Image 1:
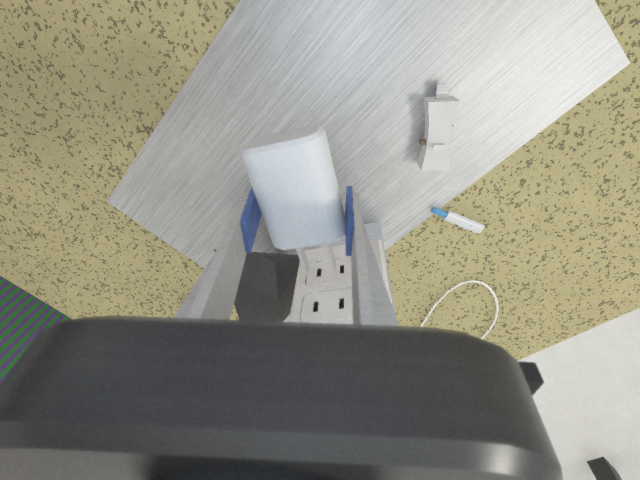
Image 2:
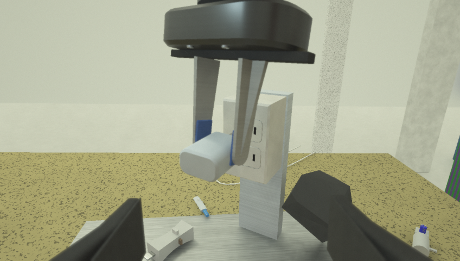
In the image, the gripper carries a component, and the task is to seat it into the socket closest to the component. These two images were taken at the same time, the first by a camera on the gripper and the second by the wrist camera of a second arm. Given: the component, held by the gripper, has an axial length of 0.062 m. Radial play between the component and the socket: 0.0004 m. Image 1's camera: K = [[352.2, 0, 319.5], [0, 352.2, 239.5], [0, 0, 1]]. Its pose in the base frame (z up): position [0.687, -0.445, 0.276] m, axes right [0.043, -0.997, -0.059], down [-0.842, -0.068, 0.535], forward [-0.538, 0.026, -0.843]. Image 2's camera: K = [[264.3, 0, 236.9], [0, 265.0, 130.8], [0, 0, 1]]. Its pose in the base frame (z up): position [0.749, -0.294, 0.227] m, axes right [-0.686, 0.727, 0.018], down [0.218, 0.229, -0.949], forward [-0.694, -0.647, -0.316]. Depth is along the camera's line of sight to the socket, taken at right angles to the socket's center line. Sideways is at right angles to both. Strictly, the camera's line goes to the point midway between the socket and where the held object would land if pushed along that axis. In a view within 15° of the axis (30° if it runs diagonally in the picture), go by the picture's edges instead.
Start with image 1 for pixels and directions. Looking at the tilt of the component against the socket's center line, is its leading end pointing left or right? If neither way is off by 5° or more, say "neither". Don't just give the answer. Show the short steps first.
Leading end at (320, 270)
50 mm back along its center line: (290, 167)
If it were straight, that would be at (292, 167)
The difference has a component of 2.5 px left
At about 2.6 px/mm, that's 2.5 / 2.6 = 1.0 mm
Its back end leans asin(1.0 / 50) = 1° that way, so its leading end points right
Final answer: neither
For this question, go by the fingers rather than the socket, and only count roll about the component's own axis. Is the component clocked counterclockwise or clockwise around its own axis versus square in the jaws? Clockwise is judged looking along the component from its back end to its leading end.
Clockwise
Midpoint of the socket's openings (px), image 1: (328, 305)
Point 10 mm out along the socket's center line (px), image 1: (324, 289)
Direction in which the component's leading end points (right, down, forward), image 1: [0.24, 0.84, 0.50]
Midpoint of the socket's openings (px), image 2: (248, 129)
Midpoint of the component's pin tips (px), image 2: (238, 137)
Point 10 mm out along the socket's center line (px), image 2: (243, 132)
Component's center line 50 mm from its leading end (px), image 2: (206, 159)
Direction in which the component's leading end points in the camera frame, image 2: [0.46, -0.29, 0.84]
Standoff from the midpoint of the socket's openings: 19.6 mm
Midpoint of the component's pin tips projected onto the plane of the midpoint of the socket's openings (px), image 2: (248, 131)
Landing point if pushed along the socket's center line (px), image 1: (329, 301)
